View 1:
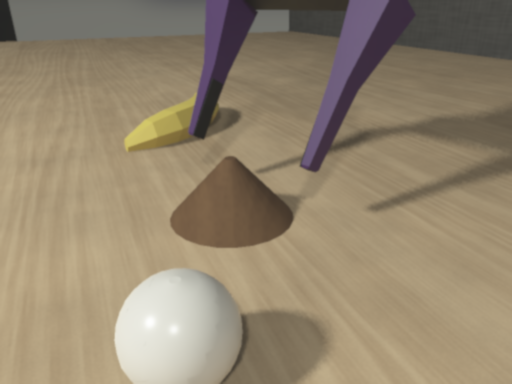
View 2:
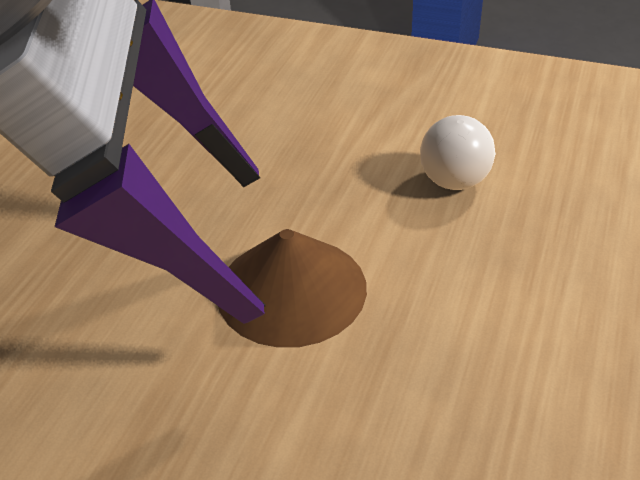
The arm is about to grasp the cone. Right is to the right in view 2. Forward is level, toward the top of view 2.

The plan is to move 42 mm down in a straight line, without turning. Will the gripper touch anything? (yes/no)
yes
